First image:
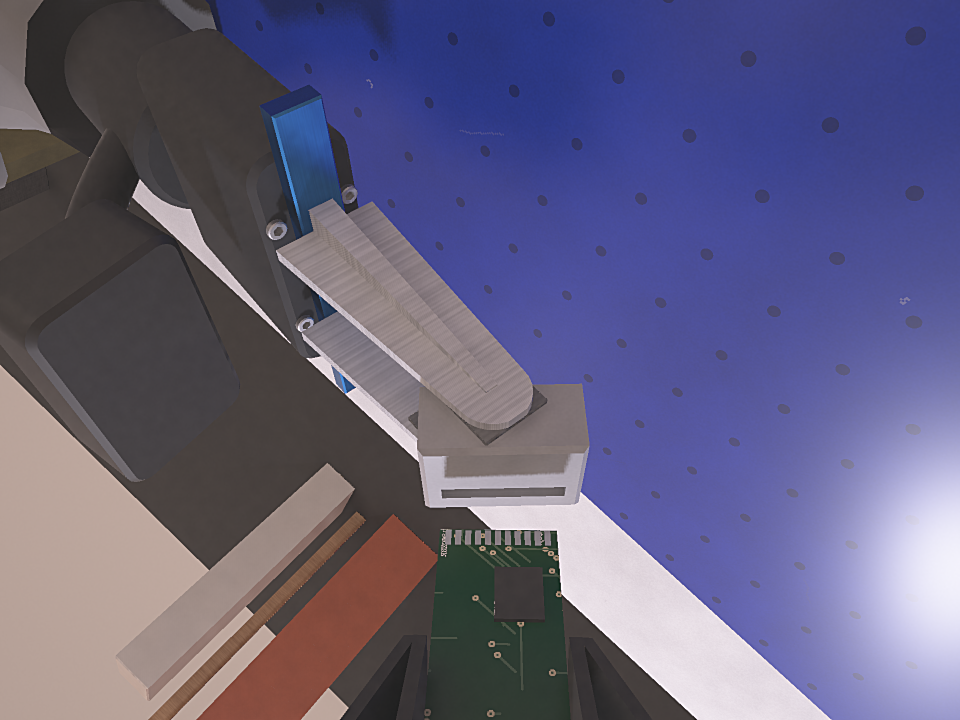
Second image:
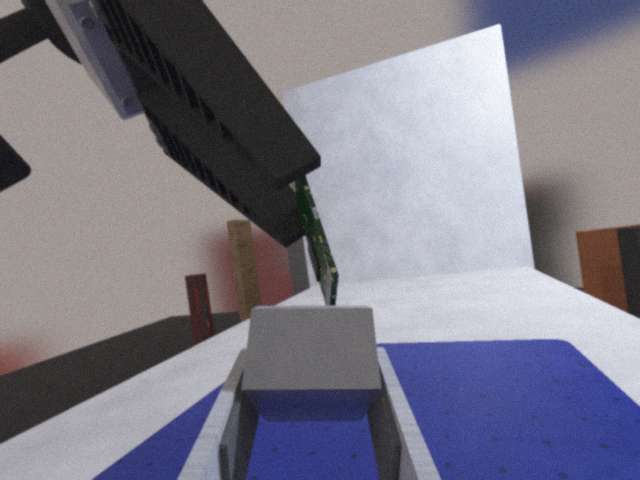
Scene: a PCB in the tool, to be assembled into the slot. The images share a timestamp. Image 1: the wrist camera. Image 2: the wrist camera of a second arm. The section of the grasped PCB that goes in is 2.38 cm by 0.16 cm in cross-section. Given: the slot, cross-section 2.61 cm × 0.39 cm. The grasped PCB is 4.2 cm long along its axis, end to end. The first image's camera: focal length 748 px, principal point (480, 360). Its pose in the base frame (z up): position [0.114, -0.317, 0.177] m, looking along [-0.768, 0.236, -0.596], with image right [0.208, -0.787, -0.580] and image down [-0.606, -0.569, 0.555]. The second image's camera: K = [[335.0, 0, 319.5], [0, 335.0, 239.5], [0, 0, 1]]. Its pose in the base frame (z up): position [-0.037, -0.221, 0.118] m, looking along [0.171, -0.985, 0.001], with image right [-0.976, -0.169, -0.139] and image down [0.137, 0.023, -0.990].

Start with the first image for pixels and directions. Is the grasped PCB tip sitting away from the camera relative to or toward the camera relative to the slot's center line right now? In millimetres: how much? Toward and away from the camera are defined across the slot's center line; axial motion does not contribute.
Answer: 0 mm

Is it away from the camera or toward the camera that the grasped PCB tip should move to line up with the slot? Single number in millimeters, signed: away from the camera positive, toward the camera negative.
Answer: 0

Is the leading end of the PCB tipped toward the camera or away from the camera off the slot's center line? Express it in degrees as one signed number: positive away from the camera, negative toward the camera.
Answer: 14

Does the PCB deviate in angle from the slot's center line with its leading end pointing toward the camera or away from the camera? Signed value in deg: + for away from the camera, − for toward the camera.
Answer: 14

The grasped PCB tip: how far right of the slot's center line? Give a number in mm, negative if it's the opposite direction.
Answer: -1

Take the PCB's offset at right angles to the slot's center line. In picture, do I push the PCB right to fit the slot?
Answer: Yes

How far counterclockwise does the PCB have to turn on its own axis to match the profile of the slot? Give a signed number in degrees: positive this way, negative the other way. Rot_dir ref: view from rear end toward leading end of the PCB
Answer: 0

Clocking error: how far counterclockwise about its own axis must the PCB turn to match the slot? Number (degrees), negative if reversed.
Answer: 0

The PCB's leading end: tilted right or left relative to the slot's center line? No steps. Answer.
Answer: Right
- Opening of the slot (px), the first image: (503, 492)
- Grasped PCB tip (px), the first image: (498, 531)
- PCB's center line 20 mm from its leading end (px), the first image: (497, 618)
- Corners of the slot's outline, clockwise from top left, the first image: (441, 489), (565, 487), (564, 495), (442, 498)
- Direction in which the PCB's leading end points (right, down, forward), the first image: [0.02, -0.61, 0.79]
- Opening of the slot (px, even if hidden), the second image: (332, 334)
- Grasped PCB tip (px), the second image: (333, 299)
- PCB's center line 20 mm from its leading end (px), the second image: (314, 236)
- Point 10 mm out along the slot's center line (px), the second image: (331, 297)
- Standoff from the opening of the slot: 9 mm
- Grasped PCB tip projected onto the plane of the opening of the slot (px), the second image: (334, 332)
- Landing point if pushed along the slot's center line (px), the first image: (497, 493)

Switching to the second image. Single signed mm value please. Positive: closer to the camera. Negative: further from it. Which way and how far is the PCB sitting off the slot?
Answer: 1

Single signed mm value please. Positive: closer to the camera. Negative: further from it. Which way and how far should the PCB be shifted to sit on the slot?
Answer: -1
